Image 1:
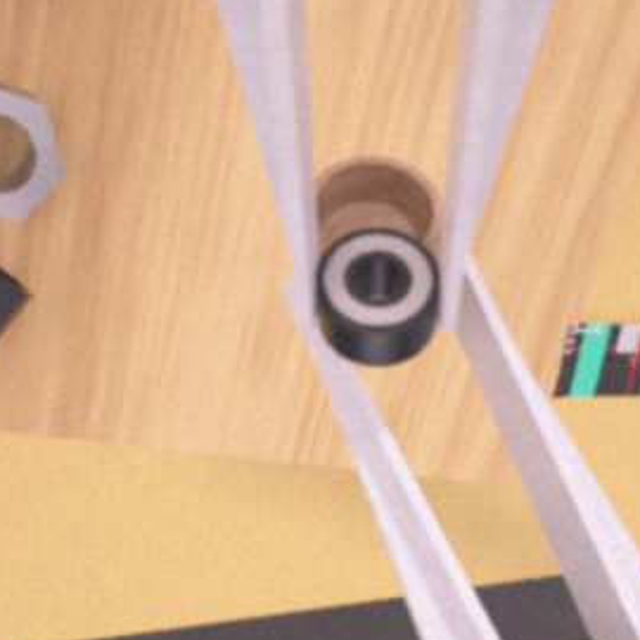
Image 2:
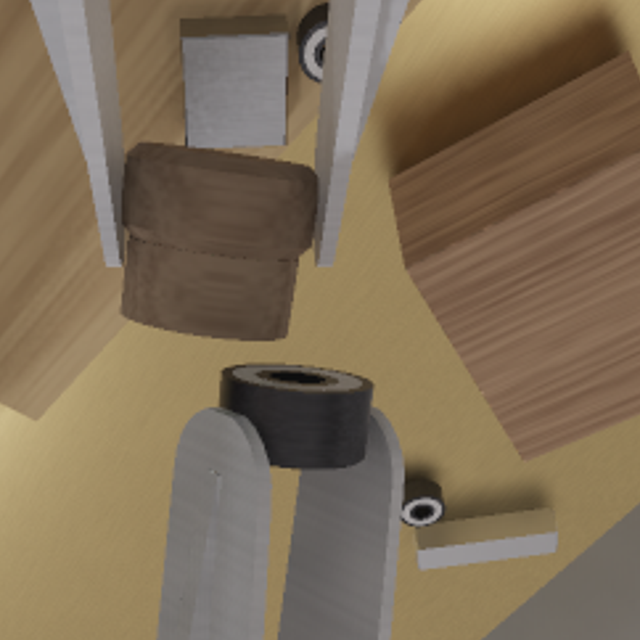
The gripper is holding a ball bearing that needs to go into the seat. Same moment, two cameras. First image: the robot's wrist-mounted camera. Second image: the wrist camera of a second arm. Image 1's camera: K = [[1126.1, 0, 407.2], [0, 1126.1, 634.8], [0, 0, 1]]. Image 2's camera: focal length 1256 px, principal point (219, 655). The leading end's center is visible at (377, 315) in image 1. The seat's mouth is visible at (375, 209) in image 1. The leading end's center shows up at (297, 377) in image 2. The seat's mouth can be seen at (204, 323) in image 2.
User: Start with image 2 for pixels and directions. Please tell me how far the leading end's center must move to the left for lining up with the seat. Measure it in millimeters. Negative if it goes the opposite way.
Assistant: 14.4
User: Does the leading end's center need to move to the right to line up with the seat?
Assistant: no
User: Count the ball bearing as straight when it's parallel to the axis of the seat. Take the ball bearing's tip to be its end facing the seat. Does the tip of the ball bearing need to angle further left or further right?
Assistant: Further right
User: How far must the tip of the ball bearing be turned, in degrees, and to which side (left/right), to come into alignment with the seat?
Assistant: 3 degrees, right
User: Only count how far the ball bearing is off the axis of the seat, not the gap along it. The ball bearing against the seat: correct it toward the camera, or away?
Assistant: away
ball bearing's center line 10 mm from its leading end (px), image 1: (378, 279)
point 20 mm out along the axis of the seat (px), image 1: (381, 123)
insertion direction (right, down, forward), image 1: [-0.08, 0.37, 0.93]
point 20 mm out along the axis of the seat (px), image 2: (187, 452)
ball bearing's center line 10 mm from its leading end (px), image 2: (290, 449)
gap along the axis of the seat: 2.3 mm
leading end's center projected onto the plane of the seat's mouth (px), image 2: (300, 360)
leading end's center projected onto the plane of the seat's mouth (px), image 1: (376, 323)
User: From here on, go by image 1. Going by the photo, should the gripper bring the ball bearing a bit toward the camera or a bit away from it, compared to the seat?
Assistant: A bit away from the camera, 25.2 mm.
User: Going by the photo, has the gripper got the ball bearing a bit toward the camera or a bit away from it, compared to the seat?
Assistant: A bit toward the camera, 25.2 mm.
